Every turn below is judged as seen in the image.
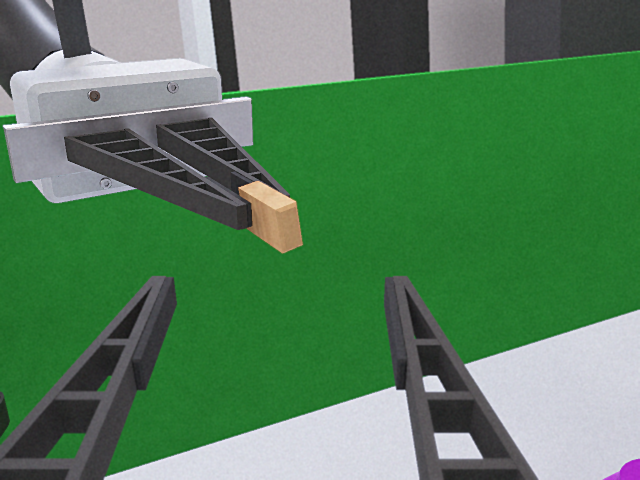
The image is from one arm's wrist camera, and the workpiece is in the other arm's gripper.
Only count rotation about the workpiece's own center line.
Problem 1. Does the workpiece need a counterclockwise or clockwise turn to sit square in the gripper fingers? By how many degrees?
clockwise, 9°
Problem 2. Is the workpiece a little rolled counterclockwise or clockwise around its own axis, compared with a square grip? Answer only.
counterclockwise
